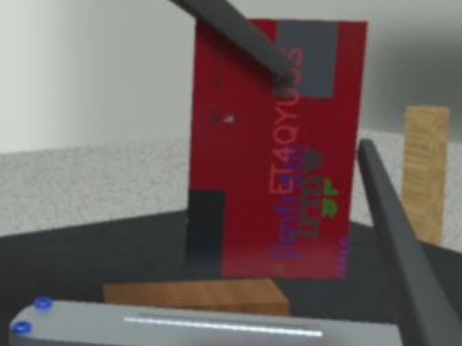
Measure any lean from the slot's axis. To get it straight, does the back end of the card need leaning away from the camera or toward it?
Away from the camera

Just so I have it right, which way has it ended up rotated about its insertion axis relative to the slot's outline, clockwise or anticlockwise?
Anticlockwise

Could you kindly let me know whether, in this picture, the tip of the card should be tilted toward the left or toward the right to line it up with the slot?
The tip should be tilted toward the right.

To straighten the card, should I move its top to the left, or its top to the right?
Top to the left

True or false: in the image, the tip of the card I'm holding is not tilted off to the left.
False

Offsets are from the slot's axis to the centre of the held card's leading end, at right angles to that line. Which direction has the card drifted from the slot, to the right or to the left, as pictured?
It has drifted to the right.

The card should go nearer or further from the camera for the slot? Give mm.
Nearer, 16.2 mm.

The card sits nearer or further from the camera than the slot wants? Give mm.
Further, 16.2 mm.

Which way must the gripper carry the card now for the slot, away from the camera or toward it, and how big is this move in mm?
Toward the camera, 16.2 mm.
